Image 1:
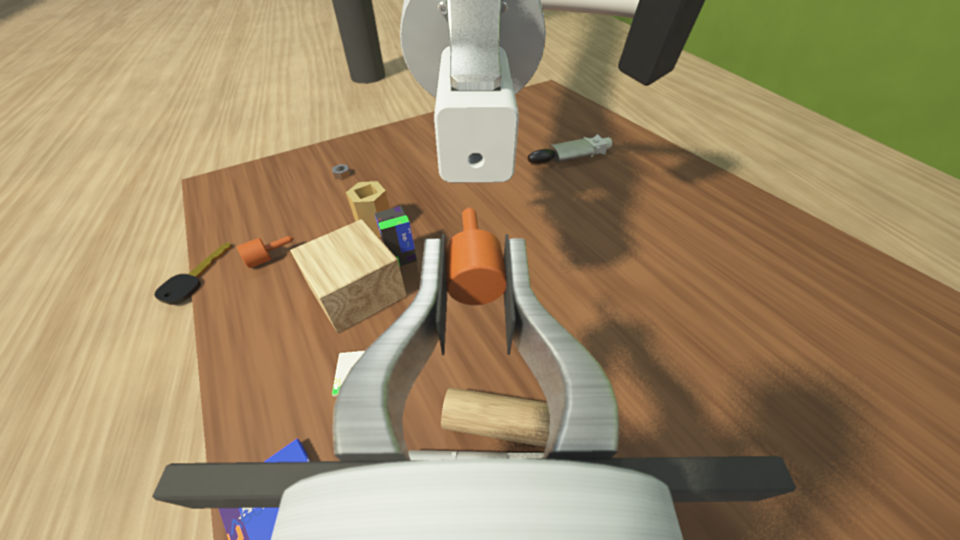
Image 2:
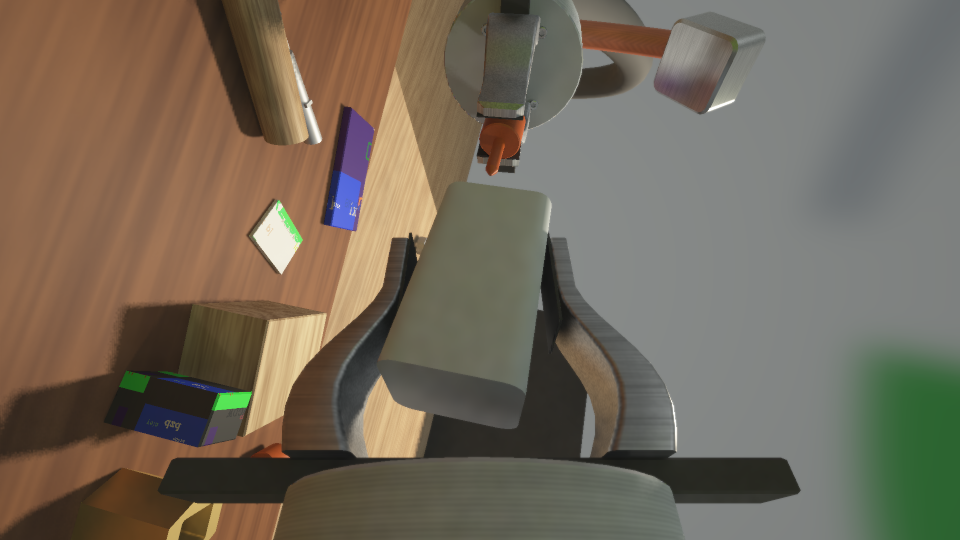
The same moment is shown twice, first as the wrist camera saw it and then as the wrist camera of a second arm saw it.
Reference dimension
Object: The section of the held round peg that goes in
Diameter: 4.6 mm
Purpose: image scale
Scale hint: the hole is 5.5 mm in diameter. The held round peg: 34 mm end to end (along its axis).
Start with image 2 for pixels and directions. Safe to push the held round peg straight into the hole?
No. Tilt the held round peg's back end 3° away from the viewer, pivoting on its tip. Shift the held round peg 1 mm to the right and 3 mm toward the viewer. Then guide it straight in.

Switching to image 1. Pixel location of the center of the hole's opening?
(475, 160)

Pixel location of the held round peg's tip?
(468, 208)

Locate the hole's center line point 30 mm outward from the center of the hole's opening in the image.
(477, 211)

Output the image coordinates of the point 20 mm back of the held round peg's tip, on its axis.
(473, 251)

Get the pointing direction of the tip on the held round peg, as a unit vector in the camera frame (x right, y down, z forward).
[-0.09, -0.73, 0.68]

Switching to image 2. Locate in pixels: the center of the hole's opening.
(481, 219)

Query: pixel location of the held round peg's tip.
(490, 174)

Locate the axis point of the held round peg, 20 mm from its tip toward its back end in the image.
(499, 140)

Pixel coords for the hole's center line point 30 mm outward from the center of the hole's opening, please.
(497, 162)

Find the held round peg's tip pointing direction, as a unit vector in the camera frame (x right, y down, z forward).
[-0.21, 0.80, -0.56]

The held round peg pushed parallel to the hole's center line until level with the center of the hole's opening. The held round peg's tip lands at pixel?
(474, 224)

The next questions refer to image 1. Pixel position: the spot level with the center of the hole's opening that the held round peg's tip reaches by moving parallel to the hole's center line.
(468, 165)
